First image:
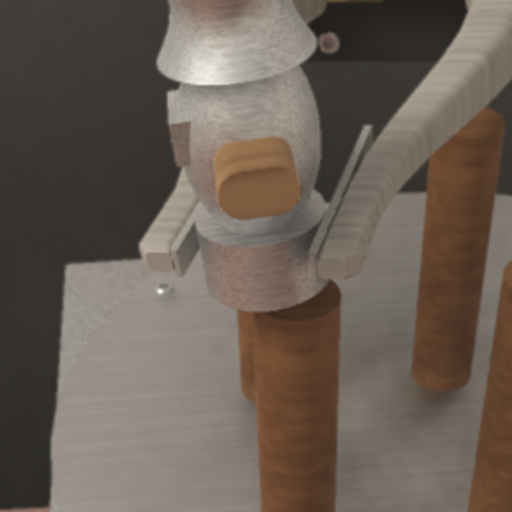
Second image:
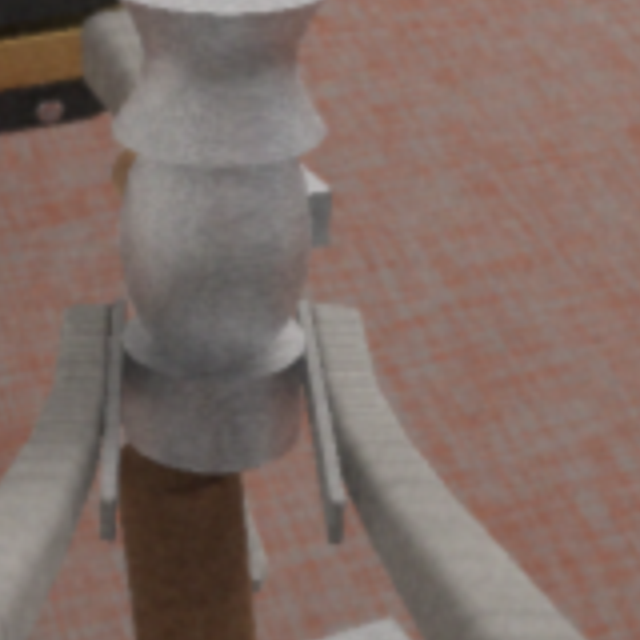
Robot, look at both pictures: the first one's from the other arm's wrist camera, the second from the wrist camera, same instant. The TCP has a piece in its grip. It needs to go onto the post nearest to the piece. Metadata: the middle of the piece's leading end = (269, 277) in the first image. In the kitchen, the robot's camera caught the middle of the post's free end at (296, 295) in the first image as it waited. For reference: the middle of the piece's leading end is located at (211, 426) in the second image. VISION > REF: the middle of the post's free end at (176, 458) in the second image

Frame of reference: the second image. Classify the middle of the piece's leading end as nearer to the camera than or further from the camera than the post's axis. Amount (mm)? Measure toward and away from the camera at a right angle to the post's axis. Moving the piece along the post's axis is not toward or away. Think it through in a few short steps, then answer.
The second image: leading end at (211, 426), post at (176, 458)
The first image: leading end at (269, 277), post at (296, 295)
Let g be the gap along the axis, d the offset away from the second image's camera, and s the offset to the right in the second image
s ≈ 4.1 mm
In the second image it looks 3.0 mm out along the axis: 0.85 g + 0.53 d - 0.01 s = 3.0
In the first image it looks 2.7 mm out along the axis: 0.83 g - 0.55 d + 0.12 s = 2.7
Solving: g = 3.1 mm, d = 0.7 mm
Final answer: 0.7 mm further

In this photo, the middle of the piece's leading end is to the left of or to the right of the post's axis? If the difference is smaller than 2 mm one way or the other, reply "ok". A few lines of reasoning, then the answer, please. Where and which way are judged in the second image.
Leading end at (211, 426), post at (176, 458)
Gap along the axis ≈ 3.1 mm
Pushed straight on, it lands at (213, 451)
Its miss has a component of 37.8 px to the right
Scale that way ≈ 9.21 px/mm
Offset = 37.8 / 9.21 = 4.1 mm
Final answer: right
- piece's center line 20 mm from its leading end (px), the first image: (251, 154)
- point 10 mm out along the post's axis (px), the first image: (296, 238)
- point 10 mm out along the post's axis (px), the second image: (167, 378)
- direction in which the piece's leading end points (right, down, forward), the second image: [0.00, 0.91, 0.41]
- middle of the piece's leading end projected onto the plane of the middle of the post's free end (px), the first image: (269, 294)

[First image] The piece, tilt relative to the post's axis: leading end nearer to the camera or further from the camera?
nearer
